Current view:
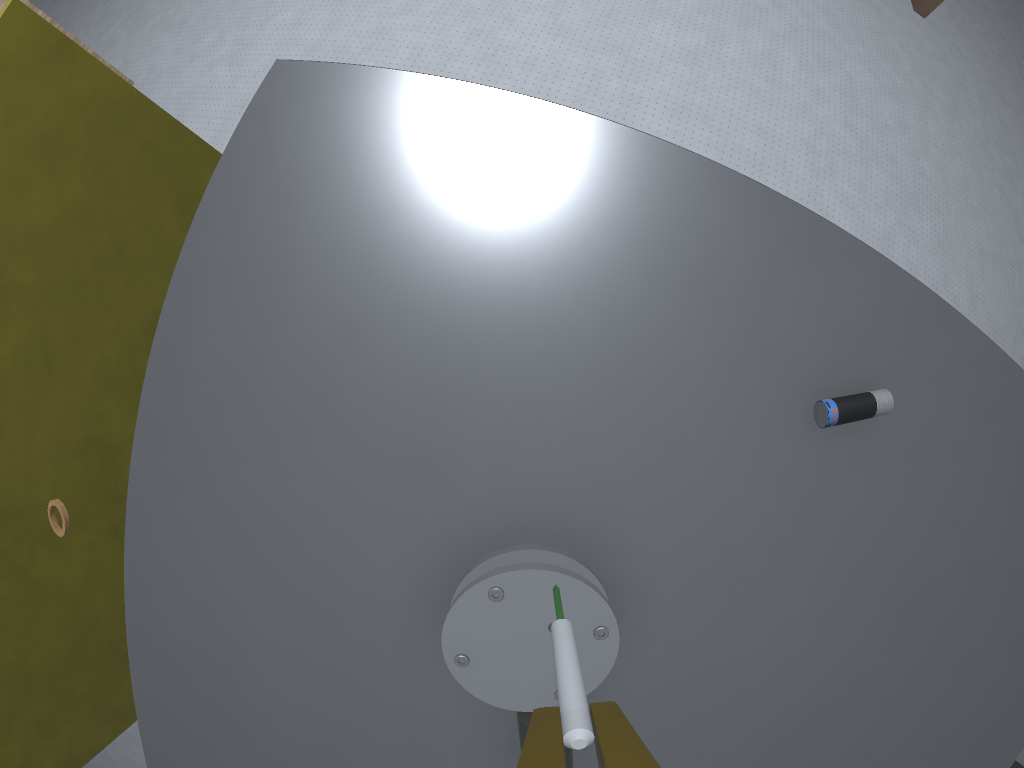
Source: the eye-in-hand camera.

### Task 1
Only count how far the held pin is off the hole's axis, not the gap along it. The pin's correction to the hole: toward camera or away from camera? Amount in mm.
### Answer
Away from camera, 21 mm.

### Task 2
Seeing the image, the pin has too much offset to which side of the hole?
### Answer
The right

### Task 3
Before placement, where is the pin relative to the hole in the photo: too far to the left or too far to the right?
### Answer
It's too far to the right.

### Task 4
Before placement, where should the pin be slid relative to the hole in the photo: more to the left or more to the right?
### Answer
It should be slid more to the left.
